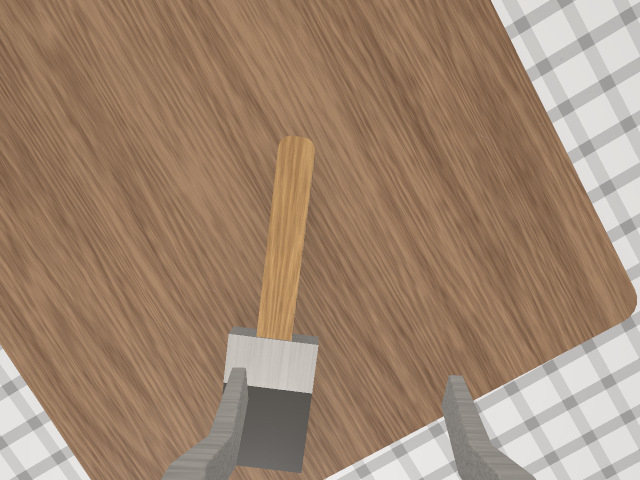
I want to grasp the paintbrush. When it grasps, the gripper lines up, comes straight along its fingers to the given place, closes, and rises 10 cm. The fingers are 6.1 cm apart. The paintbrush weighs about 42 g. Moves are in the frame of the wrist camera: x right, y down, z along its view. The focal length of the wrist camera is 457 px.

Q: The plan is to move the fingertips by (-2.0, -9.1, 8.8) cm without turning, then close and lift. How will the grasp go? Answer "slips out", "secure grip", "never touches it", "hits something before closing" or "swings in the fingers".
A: secure grip

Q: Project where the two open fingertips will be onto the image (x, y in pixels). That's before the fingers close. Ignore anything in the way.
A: (235, 146) and (357, 151)
